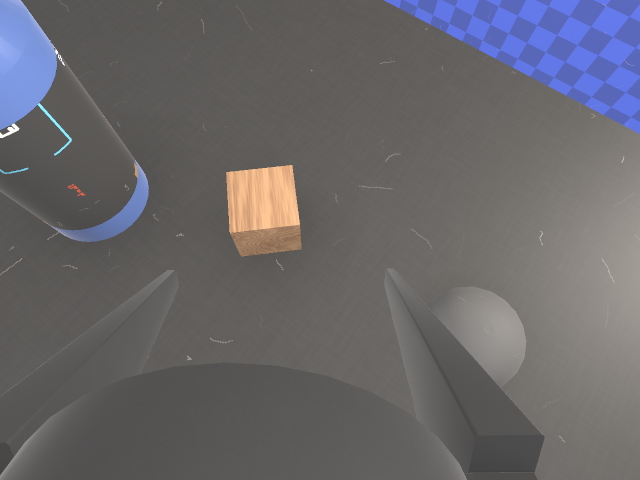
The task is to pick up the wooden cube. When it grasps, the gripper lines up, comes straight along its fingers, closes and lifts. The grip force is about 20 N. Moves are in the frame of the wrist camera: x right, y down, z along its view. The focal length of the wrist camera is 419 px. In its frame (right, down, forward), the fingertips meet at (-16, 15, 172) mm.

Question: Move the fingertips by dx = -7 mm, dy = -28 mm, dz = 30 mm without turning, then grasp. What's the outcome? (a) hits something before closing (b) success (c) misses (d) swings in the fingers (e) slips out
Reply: b

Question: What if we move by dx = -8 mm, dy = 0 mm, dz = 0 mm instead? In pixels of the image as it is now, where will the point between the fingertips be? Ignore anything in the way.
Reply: (262, 277)
